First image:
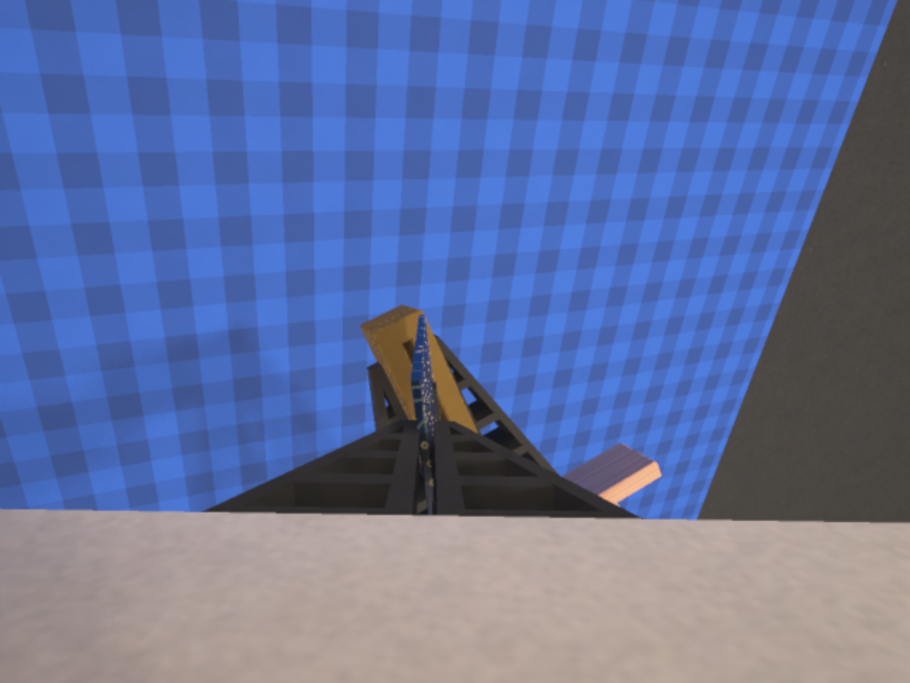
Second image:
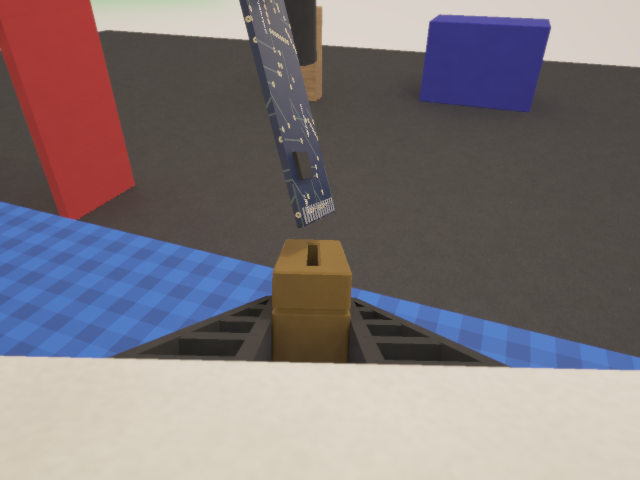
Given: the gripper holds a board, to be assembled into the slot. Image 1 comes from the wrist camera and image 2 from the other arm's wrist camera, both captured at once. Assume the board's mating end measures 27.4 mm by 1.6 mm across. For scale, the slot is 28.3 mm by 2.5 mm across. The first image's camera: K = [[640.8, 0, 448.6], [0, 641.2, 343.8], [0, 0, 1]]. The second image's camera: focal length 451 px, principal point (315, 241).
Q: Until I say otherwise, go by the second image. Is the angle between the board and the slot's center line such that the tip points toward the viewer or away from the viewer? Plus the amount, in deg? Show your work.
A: If it were straight, the board would be seen about 84° from end-on
It's seen about 86° from end-on
Its back end leans 86 - 84 = 2° away from the viewer, so its tip points toward the viewer
Final answer: toward, 2°
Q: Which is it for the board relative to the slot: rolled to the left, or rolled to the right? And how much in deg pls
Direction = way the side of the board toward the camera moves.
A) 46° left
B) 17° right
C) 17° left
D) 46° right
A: C
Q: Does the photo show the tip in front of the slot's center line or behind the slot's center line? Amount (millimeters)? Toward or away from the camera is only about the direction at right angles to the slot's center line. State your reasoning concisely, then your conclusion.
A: The second image: tip at (318, 218), slot at (312, 252)
The first image: tip at (428, 366), slot at (428, 387)
Let g be the gap along the axis, d the offset away from the second image's camera, and s the offset to the right in the second image
s ≈ 1.3 mm
In the second image it looks 8.2 mm out along the axis: 0.98 g + 0.18 d = 8.2
In the first image it looks -3.3 mm out along the axis: 0.32 g - 0.84 d + 0.44 s = -3.3
Solving: g = 7.0 mm, d = 7.3 mm
Final answer: behind, 7.3 mm
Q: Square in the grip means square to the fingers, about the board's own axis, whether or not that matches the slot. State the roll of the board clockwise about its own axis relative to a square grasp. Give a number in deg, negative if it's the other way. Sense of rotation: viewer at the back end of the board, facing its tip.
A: -8
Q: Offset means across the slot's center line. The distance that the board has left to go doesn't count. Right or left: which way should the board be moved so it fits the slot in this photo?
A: left
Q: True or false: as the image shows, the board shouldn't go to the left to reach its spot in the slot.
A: False
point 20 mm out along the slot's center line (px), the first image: (449, 403)
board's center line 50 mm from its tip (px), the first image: (426, 431)
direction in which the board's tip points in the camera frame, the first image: [-0.03, -0.20, 0.98]
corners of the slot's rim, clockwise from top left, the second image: (308, 242), (317, 243), (318, 265), (306, 265)
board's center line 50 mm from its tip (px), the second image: (266, 8)
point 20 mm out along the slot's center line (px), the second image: (314, 164)
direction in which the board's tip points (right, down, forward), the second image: [0.24, 0.96, 0.12]
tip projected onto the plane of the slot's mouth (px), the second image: (318, 247)
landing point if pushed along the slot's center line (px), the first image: (421, 362)
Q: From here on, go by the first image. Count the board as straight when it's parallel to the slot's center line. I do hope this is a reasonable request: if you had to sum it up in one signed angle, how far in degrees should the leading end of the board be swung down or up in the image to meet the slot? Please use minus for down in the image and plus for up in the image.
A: -4°
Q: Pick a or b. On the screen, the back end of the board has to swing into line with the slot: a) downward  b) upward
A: b
